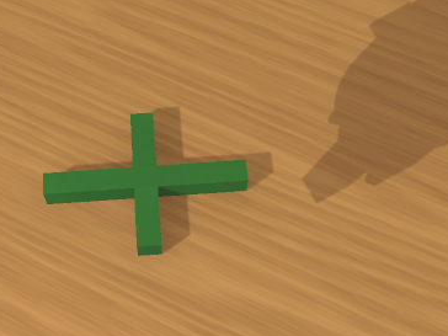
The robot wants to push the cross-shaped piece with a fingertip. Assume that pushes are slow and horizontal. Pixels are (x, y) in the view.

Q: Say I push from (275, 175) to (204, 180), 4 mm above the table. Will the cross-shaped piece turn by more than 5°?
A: No
